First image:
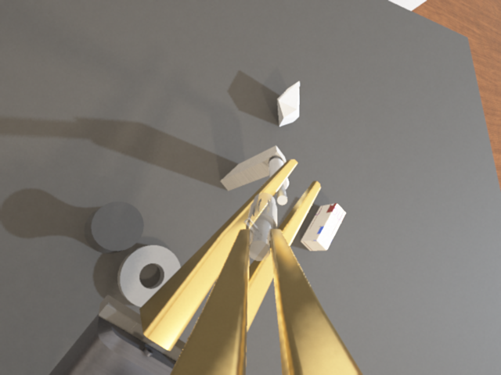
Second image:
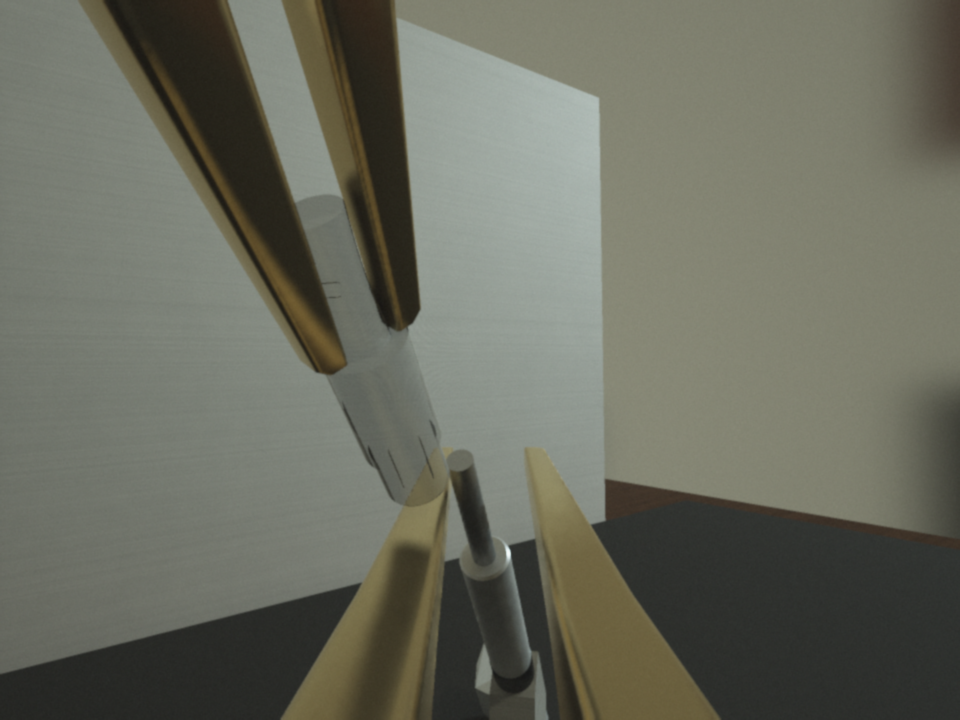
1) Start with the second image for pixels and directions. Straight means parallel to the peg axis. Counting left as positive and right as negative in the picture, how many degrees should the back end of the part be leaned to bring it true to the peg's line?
-2.0°

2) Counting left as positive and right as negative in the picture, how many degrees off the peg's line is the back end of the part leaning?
2.0°

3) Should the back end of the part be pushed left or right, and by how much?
Right, 2.0°

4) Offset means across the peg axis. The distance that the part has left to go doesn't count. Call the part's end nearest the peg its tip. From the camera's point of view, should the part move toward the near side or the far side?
Toward the far side.

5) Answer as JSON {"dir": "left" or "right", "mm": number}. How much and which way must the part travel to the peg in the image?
{"dir": "right", "mm": 8.3}

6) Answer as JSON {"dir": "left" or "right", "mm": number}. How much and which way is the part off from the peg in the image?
{"dir": "left", "mm": 8.3}

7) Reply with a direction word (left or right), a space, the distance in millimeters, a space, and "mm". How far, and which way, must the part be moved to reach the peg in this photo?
right 8.3 mm
